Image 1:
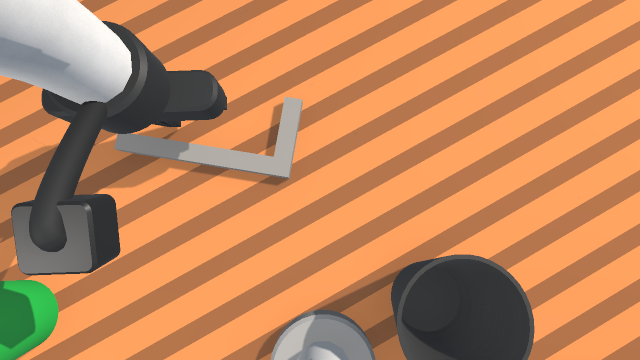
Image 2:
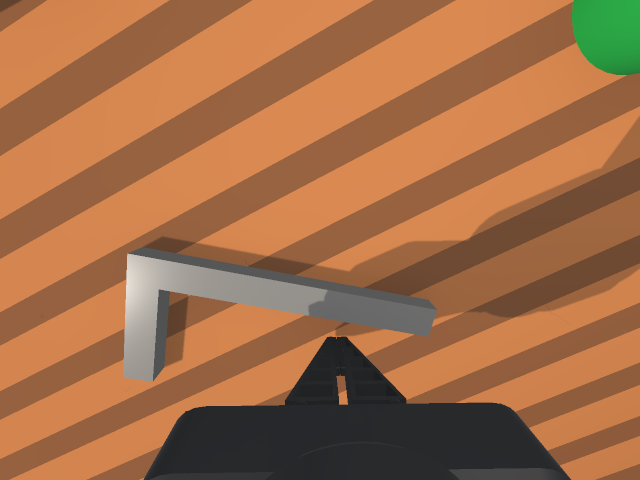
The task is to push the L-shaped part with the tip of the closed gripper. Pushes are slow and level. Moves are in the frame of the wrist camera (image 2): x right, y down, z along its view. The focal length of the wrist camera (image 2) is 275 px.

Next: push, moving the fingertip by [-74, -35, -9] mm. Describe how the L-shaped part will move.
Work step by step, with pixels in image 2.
The push goes from [336, 340] to [200, 281].
In image 2, it goes mostly left.
The center of mass is at [248, 302].
The push's line passes through the center of mass.
Pushing left, through the center of mass, slides it with almost no turn.
Answer: It slides along with almost no turn.
